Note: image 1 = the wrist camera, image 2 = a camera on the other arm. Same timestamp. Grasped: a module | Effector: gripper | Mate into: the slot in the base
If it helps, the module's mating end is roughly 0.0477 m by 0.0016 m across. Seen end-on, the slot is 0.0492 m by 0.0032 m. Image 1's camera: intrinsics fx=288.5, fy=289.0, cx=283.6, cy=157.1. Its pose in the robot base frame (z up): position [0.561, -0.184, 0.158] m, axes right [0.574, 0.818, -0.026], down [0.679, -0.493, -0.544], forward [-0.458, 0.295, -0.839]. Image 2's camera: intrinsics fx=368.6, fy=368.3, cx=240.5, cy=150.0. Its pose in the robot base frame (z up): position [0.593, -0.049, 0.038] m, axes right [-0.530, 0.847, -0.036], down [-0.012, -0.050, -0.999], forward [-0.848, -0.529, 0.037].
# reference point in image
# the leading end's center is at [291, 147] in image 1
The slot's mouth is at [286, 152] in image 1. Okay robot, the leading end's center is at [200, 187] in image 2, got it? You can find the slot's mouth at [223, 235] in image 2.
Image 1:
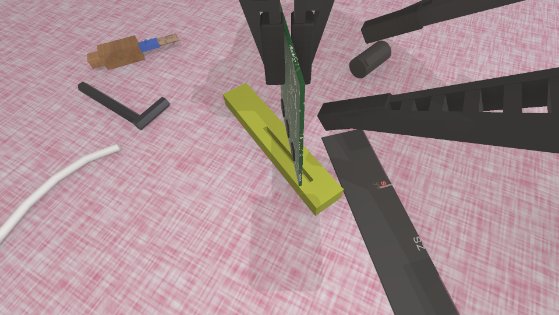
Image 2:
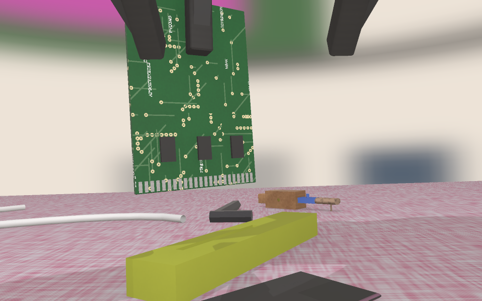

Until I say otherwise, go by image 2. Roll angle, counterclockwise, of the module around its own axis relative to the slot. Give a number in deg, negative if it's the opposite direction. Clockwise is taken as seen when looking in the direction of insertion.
-25

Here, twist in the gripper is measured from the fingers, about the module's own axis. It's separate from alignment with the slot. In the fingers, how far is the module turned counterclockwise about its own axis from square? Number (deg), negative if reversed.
10

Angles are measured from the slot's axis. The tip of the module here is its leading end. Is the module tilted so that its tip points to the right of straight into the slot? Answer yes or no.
yes

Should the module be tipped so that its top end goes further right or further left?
right

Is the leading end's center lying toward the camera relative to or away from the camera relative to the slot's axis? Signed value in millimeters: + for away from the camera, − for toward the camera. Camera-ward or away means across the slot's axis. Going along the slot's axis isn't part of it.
-5.5

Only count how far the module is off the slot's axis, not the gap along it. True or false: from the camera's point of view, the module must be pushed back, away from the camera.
True

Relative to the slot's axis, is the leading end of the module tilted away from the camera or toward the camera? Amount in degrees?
0 deg

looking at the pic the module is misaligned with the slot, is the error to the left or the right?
to the left

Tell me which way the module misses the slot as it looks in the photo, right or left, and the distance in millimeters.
Left, 7.6 millimeters
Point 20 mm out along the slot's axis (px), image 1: [285, 132]
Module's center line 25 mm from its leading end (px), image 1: [290, 117]
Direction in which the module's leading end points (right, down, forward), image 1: [0.04, 0.52, 0.85]
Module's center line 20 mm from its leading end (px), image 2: [197, 132]
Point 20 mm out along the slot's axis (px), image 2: [221, 182]
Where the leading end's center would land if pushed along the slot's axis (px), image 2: [202, 239]
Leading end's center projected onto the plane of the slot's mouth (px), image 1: [291, 164]
